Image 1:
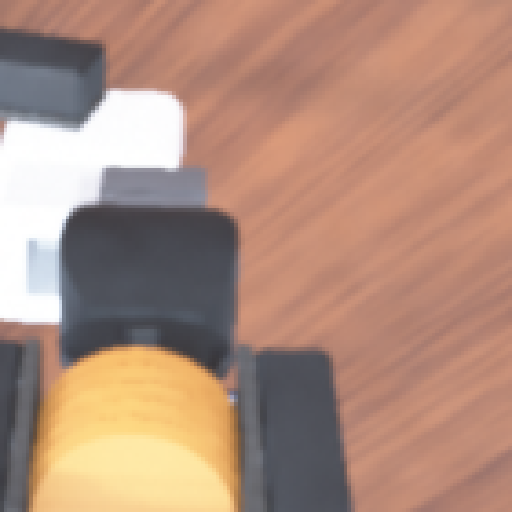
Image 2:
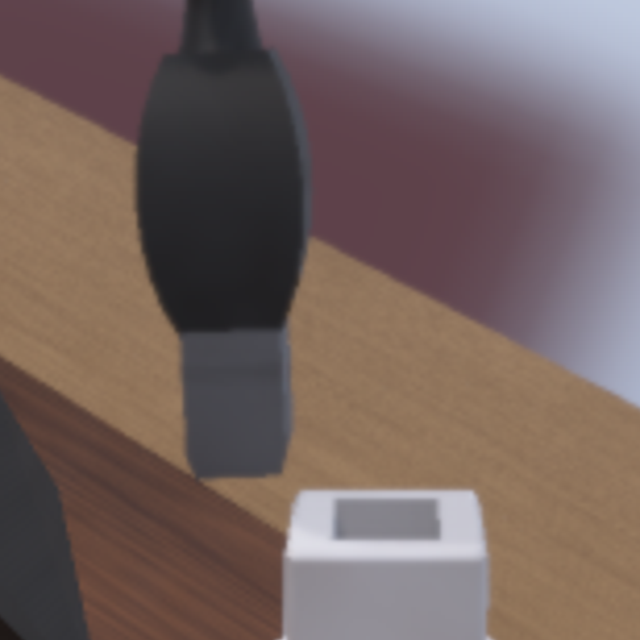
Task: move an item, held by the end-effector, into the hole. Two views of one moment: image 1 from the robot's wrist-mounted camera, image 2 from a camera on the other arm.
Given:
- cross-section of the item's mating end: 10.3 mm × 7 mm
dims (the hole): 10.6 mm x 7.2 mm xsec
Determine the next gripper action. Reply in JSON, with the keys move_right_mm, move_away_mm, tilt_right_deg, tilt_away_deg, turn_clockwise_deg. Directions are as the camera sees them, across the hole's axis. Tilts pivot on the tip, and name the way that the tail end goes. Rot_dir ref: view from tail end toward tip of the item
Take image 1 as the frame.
{"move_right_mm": -6.7, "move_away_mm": 11.2, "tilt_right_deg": -1, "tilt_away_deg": 3, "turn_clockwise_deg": 0}
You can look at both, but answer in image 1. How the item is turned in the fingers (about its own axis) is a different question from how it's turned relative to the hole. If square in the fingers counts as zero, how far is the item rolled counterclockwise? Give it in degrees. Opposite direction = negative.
-0.2
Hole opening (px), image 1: x=75, y=269
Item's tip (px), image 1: x=154, y=192
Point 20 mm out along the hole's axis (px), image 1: x=54, y=381
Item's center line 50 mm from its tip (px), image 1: x=135, y=493
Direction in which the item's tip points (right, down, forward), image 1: [0.07, -0.28, 0.96]
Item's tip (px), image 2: x=242, y=464
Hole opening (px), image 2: x=386, y=518
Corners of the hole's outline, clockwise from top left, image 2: x=335, y=498, x=437, y=498, x=441, y=540, x=331, y=540
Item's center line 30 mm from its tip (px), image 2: x=221, y=45
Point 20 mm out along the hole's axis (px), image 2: x=386, y=226
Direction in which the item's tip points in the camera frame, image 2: [0.04, 1.00, 0.09]
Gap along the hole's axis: 1.8 mm
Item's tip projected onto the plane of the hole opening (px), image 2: x=243, y=488
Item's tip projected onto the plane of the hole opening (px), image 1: x=155, y=183
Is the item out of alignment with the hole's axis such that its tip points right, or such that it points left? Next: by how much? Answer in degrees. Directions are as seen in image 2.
Right, 2.5°
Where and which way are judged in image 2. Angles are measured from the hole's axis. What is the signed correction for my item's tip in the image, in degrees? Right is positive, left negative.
-2.5°
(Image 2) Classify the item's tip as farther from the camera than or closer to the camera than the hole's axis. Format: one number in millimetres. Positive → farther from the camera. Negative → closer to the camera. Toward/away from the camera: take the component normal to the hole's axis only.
8.4
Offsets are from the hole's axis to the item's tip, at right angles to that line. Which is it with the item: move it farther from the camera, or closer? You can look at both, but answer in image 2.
Move it closer to the camera, 8.4 mm.
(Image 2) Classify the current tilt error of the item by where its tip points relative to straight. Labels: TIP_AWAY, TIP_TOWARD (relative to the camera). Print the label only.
TIP_TOWARD
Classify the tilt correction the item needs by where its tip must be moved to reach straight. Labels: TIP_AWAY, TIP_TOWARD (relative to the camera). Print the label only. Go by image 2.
TIP_AWAY
